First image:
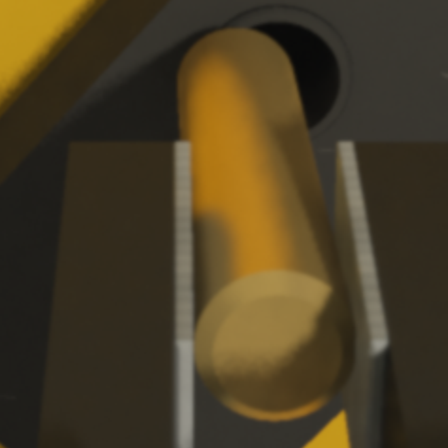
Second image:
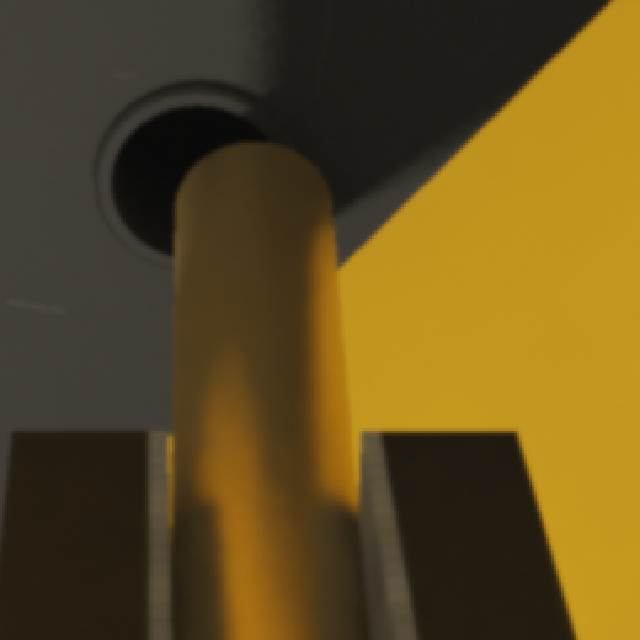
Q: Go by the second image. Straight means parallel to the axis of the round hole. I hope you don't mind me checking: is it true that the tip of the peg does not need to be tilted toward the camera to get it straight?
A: Yes
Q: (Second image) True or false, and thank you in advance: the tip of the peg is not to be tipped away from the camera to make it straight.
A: False
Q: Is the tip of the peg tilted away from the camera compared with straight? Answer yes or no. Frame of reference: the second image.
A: no
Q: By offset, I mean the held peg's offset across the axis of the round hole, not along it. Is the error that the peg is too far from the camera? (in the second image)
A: Yes
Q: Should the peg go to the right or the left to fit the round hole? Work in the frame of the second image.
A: It should go to the left.
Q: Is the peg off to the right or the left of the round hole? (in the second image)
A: It's off to the right.
